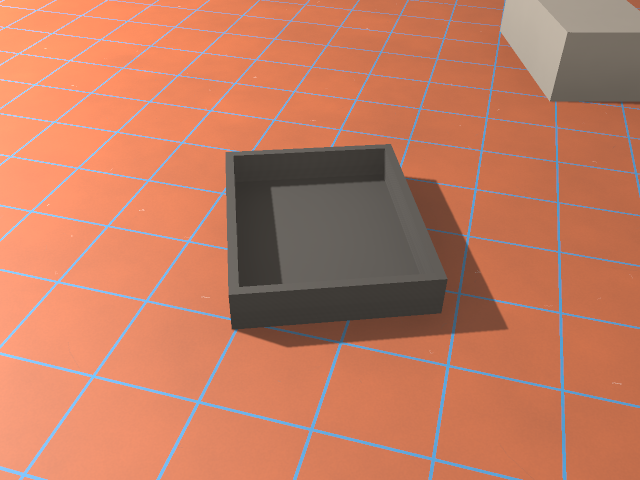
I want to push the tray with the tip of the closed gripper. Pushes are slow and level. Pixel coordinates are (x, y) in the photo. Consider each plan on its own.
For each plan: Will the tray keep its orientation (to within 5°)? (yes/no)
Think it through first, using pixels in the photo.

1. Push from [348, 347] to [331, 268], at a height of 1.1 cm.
Center of mass: [321, 230]
The line of the push goes through the center of mass.
That leaves almost no lever to turn it.
Answer: yes

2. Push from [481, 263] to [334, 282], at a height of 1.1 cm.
Center of mass: [321, 230]
Looking along the push, its line passes 4.1 cm left of the center of mass.
Pushing on the left turns it clockwise.
Answer: no
